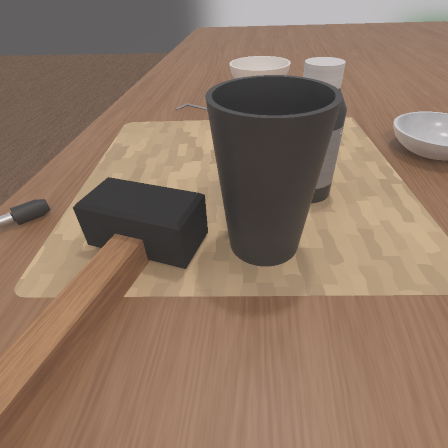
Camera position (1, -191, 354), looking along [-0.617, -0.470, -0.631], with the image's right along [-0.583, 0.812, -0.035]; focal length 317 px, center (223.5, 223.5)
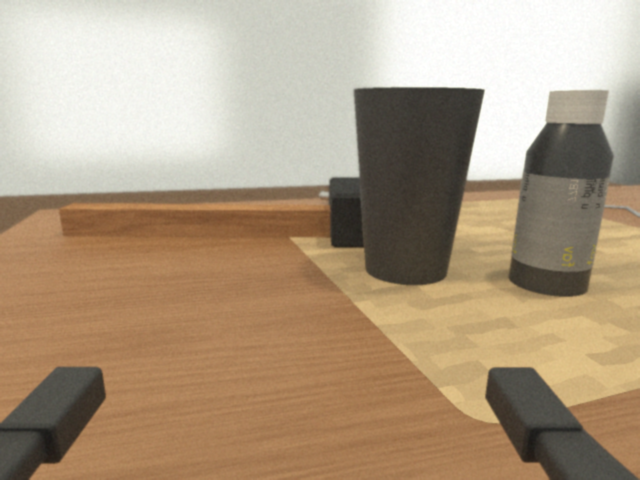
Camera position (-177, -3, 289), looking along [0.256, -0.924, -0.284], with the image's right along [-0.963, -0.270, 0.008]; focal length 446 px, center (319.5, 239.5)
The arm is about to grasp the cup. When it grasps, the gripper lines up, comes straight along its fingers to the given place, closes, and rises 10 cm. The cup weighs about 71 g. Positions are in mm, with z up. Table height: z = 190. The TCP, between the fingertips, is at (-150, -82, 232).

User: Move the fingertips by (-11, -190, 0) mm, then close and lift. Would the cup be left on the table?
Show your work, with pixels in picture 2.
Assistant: Open fingertips: (345, 206) and (481, 207)
Their height above the table: 42 mm
Way in: clear.
The fingers overlap it by 25 mm from their tips.
Width at the pads: 58 mm
Once gripped, the pads press on it about 15° from head-on.
Weight: about 71 g
Center of mass: (411, 187)
The pads can hold that.
Answer: No.
